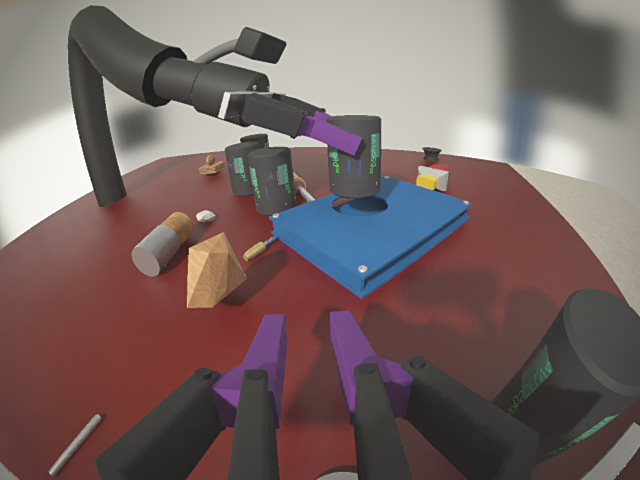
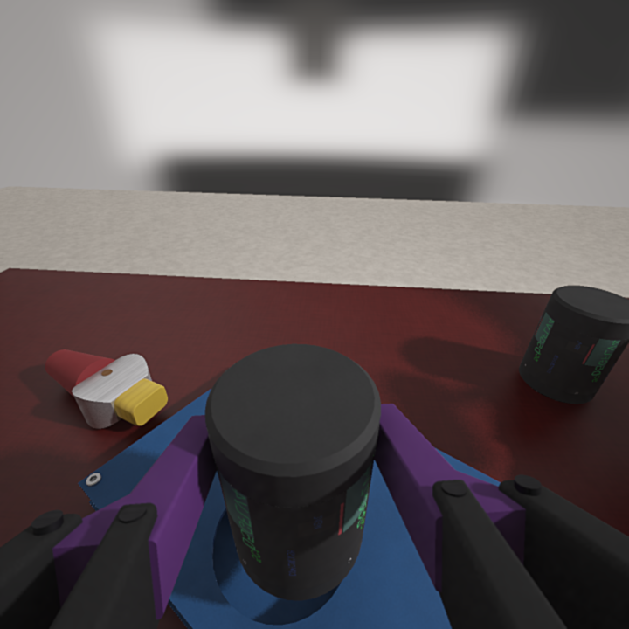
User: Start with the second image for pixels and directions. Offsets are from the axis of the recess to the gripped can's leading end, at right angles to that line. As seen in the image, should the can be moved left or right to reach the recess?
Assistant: Left
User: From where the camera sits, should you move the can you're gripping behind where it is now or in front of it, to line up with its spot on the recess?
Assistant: Behind
